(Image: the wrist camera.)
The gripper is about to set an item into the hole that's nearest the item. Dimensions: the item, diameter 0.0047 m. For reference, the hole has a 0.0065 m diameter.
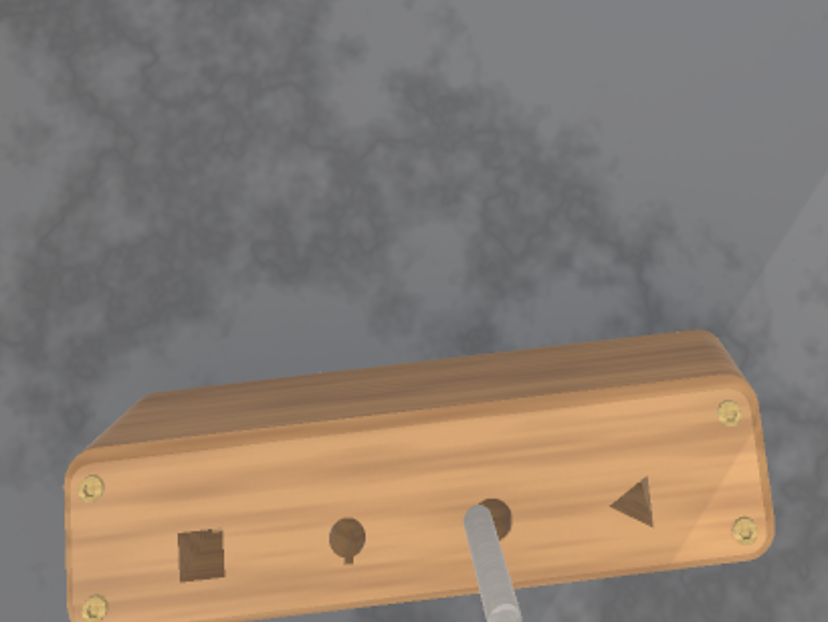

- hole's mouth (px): (492, 520)
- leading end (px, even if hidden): (477, 519)
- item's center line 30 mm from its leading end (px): (503, 614)
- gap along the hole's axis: 0.5 mm
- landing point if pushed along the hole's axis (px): (477, 517)
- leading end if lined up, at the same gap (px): (492, 521)
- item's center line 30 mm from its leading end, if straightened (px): (467, 616)
